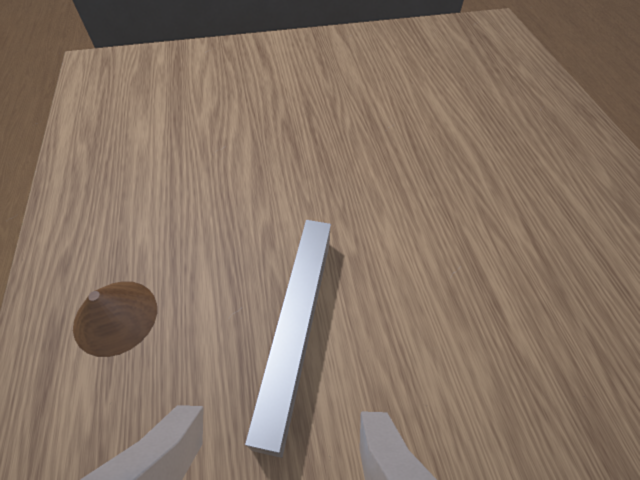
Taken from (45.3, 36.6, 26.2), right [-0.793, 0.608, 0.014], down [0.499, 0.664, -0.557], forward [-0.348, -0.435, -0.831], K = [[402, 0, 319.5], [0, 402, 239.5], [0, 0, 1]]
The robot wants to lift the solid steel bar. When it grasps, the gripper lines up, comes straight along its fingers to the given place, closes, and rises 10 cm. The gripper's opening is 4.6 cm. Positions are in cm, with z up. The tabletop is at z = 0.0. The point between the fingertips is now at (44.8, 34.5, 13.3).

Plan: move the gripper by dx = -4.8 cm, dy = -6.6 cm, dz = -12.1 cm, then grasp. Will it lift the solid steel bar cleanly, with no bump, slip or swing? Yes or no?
Yes

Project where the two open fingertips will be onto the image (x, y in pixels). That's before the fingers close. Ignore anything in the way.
(262, 322) and (332, 324)

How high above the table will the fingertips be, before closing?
1.2 cm

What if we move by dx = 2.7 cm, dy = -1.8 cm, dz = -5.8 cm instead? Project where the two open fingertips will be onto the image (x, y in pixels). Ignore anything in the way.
(153, 457) and (266, 461)

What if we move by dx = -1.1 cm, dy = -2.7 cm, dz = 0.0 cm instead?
(193, 333) and (332, 338)

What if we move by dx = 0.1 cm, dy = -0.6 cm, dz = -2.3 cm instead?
(207, 423) and (340, 428)
